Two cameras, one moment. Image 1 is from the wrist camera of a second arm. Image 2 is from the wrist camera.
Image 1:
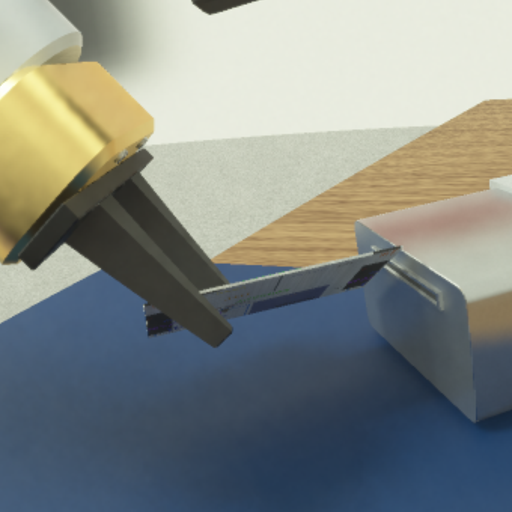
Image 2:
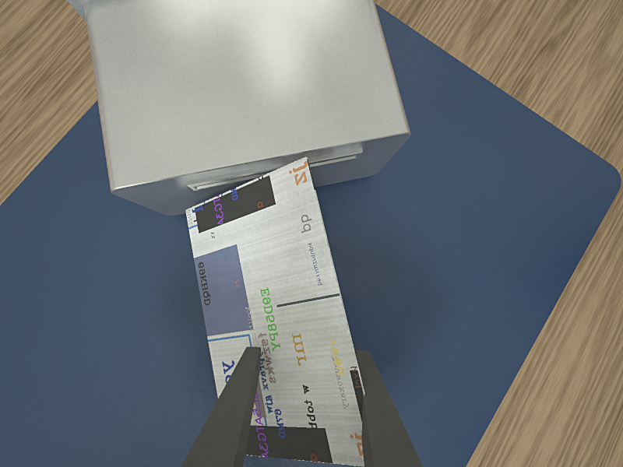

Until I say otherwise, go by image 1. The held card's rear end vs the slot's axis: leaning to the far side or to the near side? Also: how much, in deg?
Near side, 1 deg
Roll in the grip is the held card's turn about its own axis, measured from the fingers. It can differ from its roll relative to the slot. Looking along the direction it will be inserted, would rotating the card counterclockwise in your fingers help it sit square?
No
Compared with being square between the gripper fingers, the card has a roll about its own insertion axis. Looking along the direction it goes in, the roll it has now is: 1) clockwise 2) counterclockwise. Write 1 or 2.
2
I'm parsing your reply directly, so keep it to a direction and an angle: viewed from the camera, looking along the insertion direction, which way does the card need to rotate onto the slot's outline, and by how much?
clockwise 32°
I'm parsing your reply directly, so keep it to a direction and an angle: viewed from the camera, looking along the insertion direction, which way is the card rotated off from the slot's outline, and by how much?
counterclockwise 32°
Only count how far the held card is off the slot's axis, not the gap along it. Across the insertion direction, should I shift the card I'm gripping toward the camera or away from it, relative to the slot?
I should shift it toward the camera.
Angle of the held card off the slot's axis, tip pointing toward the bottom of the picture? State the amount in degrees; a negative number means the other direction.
+1
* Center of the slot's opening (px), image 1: (401, 275)
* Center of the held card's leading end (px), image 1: (381, 268)
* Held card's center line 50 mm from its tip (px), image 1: (247, 299)
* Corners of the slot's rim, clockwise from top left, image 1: (373, 253), (434, 296), (435, 302), (374, 258)
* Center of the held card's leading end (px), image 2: (239, 186)
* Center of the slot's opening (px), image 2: (277, 171)
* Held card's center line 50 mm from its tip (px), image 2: (269, 336)
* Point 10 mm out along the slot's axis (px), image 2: (283, 199)
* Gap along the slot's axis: 2.2 mm
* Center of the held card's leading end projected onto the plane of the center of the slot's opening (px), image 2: (238, 180)
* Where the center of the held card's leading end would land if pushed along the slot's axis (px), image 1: (387, 266)
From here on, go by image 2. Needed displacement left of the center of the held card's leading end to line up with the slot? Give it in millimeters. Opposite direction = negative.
-13.7
